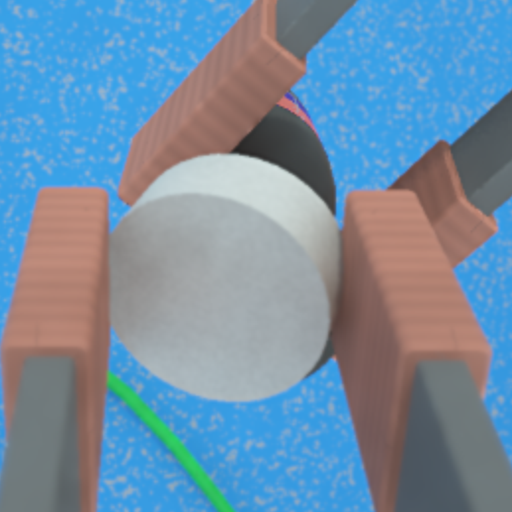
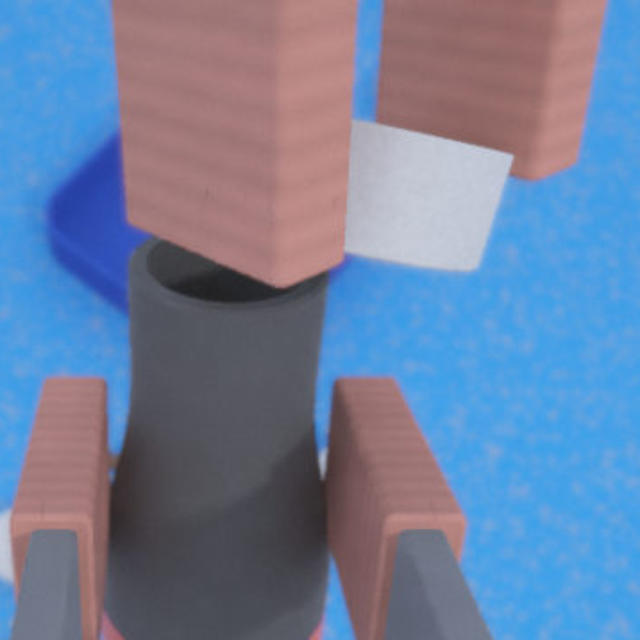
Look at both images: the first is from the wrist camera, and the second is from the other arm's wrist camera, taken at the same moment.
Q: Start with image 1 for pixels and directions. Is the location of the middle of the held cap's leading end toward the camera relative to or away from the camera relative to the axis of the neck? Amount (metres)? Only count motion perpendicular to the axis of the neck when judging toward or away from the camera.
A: toward, 0.0123 m
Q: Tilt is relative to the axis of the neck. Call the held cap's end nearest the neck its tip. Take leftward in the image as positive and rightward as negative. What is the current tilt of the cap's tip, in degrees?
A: -21.0°
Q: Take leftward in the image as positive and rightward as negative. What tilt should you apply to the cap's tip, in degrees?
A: 21.0°
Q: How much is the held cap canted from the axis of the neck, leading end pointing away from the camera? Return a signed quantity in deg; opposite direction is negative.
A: -2.1
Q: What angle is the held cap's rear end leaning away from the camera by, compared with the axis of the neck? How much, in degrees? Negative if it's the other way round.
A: 2.1
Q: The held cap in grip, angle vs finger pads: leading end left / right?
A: right
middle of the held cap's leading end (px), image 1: (237, 256)
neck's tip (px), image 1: (264, 318)
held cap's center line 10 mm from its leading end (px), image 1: (212, 297)
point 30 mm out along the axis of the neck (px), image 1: (289, 447)
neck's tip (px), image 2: (228, 261)
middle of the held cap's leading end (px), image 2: (340, 236)
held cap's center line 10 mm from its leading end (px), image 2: (367, 135)
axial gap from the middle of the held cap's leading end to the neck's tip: 0.0062 m
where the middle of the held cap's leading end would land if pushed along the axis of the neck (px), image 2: (333, 289)
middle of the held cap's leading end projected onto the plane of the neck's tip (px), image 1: (234, 237)
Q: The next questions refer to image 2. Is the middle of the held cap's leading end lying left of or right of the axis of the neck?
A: right
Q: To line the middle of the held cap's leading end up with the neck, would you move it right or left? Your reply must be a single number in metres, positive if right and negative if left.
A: -0.0115
